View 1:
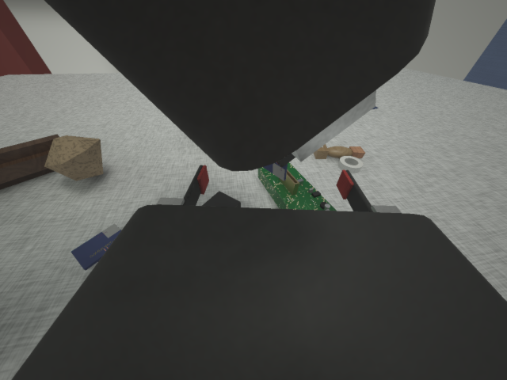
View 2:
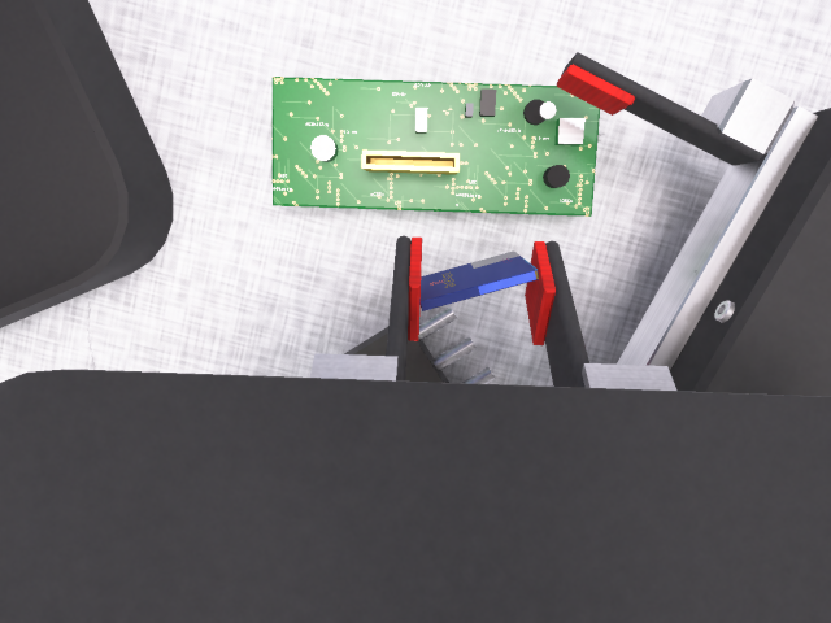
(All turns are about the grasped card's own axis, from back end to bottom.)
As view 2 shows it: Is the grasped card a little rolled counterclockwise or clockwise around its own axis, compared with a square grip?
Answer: Counterclockwise
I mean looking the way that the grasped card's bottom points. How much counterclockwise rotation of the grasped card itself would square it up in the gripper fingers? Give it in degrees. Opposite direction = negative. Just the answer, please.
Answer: -17.8
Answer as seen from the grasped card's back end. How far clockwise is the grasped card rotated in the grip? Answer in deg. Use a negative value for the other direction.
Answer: -17.8
